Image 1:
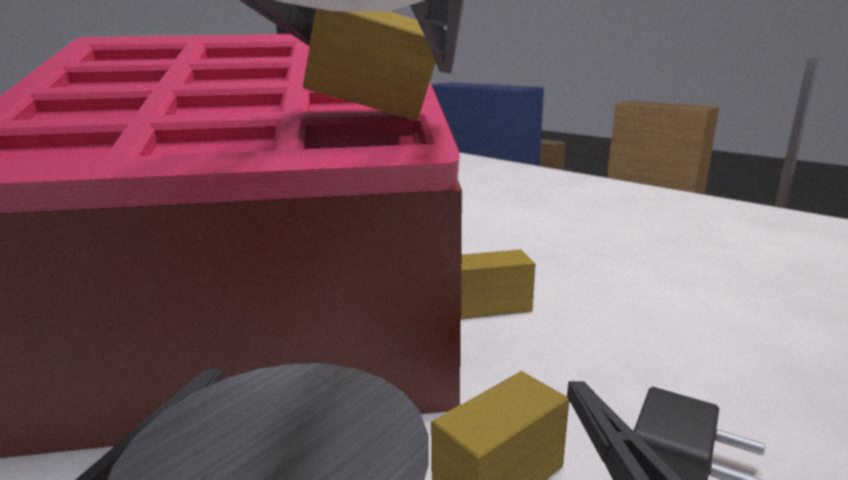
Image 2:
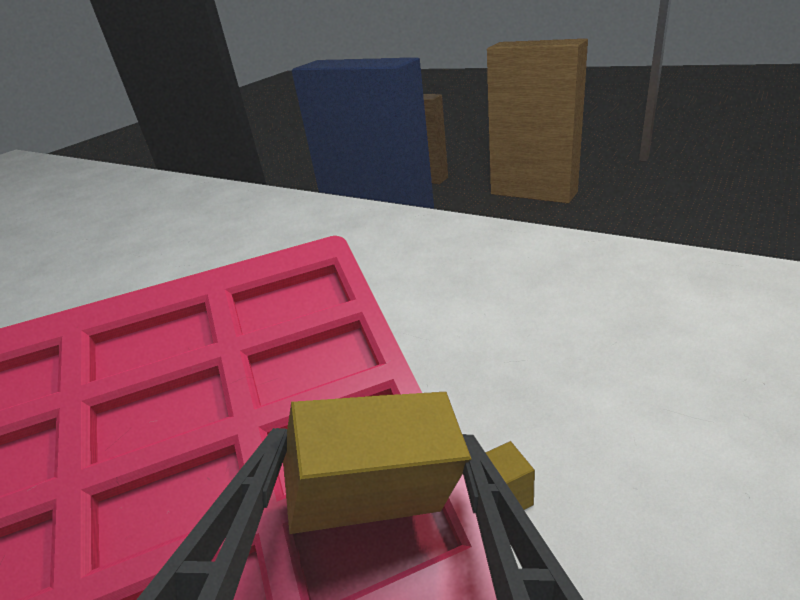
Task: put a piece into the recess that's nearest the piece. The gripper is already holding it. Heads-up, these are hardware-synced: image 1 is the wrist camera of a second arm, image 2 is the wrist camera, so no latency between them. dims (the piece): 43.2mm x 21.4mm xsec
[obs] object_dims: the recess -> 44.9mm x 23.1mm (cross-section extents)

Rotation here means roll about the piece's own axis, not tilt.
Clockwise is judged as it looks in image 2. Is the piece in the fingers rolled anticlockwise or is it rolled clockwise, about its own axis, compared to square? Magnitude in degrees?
14° anticlockwise
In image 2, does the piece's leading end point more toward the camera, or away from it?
away
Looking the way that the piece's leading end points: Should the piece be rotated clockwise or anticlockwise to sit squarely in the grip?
clockwise
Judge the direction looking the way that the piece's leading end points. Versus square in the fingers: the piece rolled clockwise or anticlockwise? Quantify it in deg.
14° anticlockwise
